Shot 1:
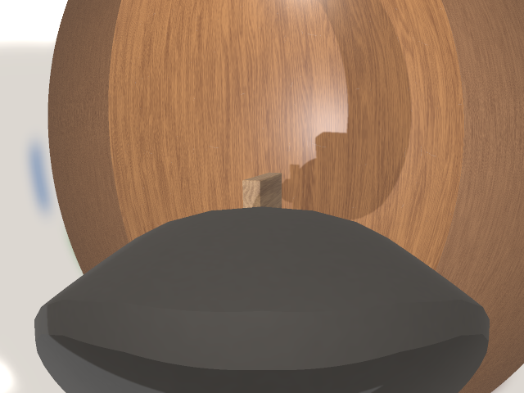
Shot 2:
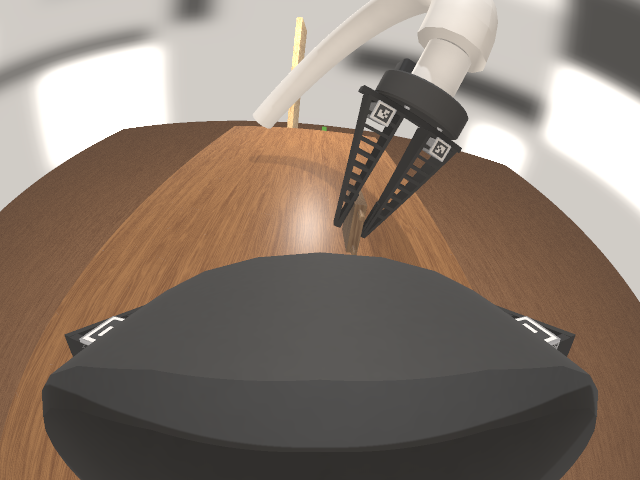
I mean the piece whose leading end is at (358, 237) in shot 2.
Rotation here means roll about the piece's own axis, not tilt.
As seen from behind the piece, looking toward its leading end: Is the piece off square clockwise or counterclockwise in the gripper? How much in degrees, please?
19° clockwise
